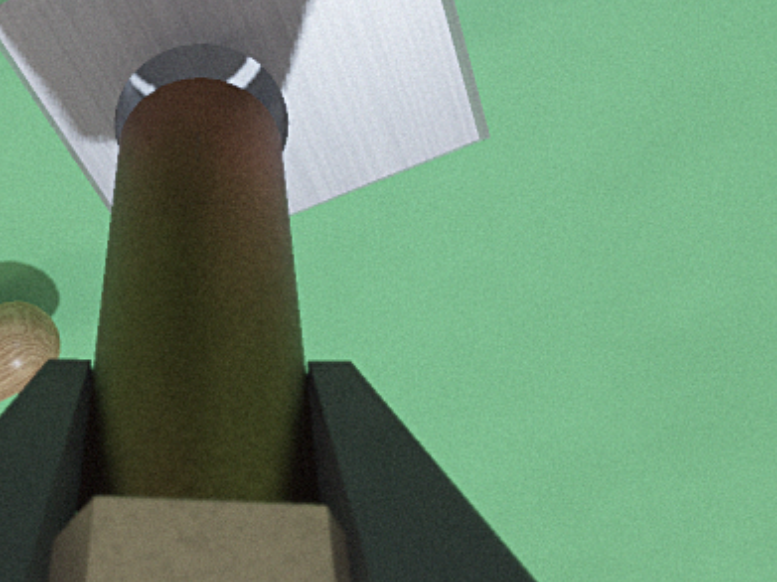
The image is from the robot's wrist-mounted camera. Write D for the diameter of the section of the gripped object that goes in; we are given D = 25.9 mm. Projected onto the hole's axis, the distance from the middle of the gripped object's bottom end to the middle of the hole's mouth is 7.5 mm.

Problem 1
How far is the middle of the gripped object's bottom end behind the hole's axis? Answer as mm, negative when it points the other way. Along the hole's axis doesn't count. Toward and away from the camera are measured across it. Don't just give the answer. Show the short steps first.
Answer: Tip at [200, 156], hole at [201, 129]
Gap along the axis ≈ 7.5 mm
Pushed straight in, it lands at [200, 130]
Its miss has a component of 0.8 px away from the viewer
Scale that way ≈ 5.58 px/mm
Offset = 0.8 / 5.58 = 0.1 mm
Answer: 0.1
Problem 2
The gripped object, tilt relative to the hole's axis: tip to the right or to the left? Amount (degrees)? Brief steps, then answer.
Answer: Tip at [200, 156]
50 mm back along its center line: [199, 383]
If it were straight, that would be at [199, 383]
The difference has a component of 0.0 px to the left
At about 8.25 px/mm, that's 0.0 / 8.25 = 0.0 mm
Its rear end leans asin(0.0 / 50) = 0° that way
Answer: 0°
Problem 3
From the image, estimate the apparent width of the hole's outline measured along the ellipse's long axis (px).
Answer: 174 px
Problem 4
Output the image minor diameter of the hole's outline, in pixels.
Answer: 159 px
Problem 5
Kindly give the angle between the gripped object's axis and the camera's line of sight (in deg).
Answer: 32°
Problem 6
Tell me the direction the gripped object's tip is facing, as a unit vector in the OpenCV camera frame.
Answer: [0.00, -0.76, 0.65]
